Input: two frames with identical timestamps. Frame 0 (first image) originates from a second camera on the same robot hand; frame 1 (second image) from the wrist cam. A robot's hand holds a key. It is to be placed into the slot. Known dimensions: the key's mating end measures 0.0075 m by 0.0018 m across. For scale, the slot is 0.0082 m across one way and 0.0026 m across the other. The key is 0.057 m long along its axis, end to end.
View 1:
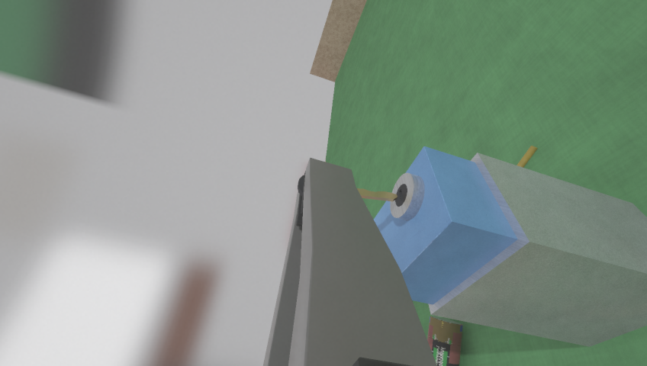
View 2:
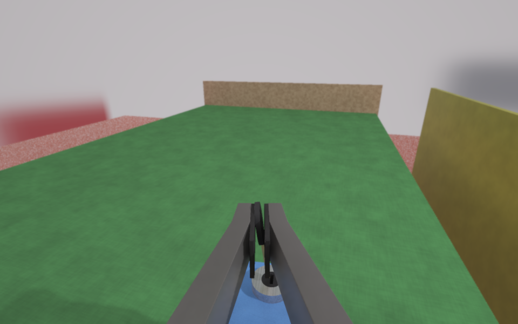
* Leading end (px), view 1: (396, 196)
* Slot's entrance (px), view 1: (401, 195)
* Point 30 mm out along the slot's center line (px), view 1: (352, 181)
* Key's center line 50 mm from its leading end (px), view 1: (310, 186)
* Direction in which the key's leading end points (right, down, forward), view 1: [0.98, 0.12, 0.15]
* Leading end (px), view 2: (268, 276)
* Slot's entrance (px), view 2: (271, 279)
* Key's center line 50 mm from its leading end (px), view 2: (258, 215)
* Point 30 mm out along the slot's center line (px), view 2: (272, 242)
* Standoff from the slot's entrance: 2 mm
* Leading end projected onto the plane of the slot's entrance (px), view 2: (268, 279)
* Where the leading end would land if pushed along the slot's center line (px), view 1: (399, 197)
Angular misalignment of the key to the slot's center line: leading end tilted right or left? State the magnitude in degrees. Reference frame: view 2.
Right, 8°
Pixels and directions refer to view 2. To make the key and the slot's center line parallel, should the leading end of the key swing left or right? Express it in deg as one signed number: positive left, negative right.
8
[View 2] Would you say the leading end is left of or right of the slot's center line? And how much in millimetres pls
Left, 2 mm
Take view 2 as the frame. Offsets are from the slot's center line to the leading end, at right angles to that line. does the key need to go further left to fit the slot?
no
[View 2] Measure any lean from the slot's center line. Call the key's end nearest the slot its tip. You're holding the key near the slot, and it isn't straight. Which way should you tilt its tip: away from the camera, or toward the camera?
toward
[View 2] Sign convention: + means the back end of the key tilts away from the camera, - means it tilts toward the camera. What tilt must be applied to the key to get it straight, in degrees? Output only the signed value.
+4
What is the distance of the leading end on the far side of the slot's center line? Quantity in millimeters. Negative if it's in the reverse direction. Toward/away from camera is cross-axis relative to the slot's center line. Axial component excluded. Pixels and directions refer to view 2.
0
